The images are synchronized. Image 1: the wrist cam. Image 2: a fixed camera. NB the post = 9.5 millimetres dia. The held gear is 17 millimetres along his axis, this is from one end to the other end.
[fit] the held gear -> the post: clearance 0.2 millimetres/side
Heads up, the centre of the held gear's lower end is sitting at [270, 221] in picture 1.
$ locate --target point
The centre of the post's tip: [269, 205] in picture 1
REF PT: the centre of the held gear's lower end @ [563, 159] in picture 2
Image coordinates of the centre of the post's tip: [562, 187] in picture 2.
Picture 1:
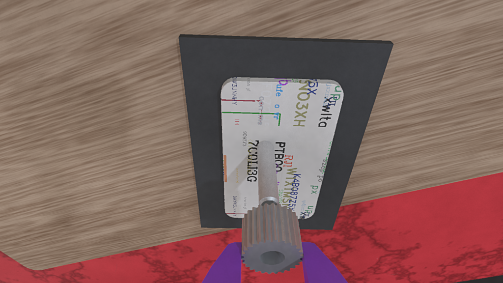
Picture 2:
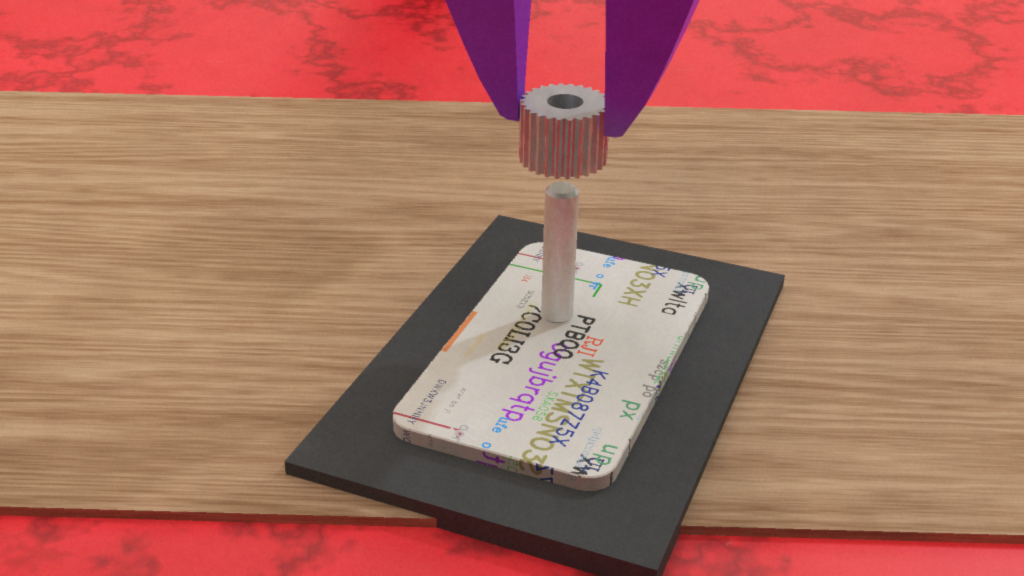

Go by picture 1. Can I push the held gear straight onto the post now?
Yes. It's lined up and straight, so guide it straight on.
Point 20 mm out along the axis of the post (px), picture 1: [271, 244]
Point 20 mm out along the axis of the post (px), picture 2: [564, 121]
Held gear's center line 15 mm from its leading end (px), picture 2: [564, 108]
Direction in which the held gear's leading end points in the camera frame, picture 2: [-0.01, 0.85, 0.53]
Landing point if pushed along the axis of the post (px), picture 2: [561, 187]
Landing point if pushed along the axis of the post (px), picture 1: [269, 205]
